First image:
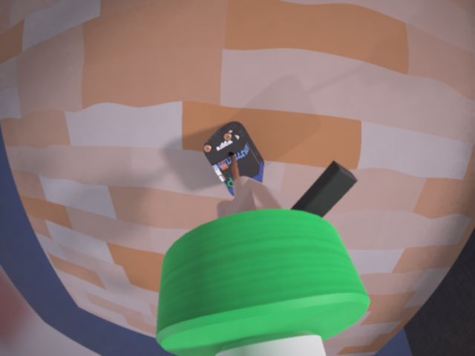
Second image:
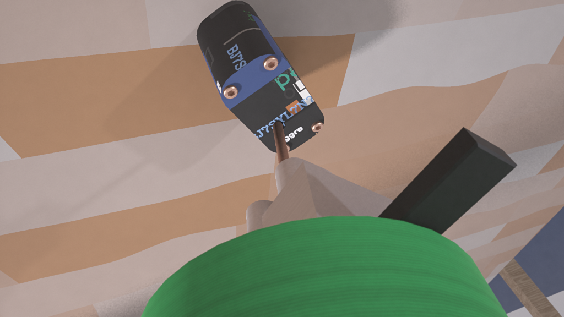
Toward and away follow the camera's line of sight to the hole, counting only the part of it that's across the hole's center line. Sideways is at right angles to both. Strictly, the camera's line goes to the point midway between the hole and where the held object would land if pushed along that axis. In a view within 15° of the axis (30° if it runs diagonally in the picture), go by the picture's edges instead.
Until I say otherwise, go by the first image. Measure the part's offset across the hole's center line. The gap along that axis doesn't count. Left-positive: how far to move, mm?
2 mm
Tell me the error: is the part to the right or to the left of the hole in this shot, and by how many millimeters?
To the right, 2 millimeters
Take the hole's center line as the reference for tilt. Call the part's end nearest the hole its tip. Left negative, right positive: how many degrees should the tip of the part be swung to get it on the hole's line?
18°
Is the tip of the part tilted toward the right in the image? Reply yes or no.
no
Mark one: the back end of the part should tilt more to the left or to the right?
left
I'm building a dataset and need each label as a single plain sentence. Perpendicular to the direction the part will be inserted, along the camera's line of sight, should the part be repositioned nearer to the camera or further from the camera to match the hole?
It should be repositioned nearer to the camera.
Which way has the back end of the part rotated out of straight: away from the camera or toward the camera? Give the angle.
Away from the camera, 4°
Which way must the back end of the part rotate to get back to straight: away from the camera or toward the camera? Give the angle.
Toward the camera, 4°
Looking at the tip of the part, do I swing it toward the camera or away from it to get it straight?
Away
